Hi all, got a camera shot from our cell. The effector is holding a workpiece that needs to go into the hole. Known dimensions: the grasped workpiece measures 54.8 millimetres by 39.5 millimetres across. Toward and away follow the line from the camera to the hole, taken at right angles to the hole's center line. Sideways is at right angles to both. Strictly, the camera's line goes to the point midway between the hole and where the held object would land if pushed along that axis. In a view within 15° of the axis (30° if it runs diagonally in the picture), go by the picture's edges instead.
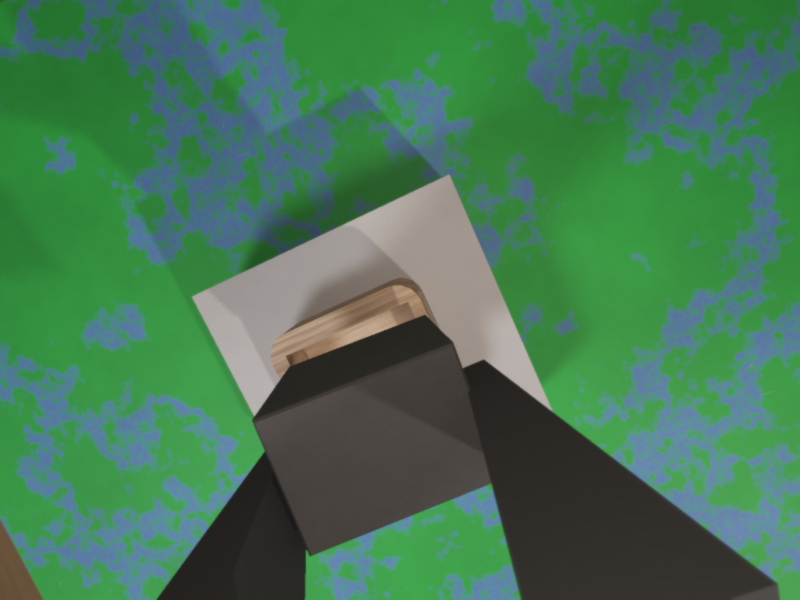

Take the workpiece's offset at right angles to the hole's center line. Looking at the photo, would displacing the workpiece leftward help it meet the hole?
Yes
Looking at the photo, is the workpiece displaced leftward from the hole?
No
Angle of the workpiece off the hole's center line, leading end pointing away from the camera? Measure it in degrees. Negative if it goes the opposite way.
7
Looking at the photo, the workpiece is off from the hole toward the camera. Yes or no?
Yes
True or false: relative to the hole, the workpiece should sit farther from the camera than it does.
True
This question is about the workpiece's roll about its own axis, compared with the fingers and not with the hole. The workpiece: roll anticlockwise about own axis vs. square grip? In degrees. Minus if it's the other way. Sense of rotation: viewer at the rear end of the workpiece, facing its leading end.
-4
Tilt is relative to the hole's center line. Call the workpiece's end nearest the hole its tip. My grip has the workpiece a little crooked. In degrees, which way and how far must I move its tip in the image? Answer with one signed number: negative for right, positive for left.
-6°
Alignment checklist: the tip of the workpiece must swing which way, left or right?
right
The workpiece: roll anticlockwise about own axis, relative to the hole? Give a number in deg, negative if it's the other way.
-4
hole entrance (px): [367, 374]
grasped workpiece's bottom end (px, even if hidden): [376, 387]
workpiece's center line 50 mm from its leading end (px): [379, 436]
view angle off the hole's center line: 20°
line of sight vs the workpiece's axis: 16°
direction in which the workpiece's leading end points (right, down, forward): [-0.08, -0.09, 0.99]
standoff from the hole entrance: 20.6 mm
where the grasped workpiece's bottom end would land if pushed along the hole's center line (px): [382, 370]
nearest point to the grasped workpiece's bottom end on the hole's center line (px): [359, 391]
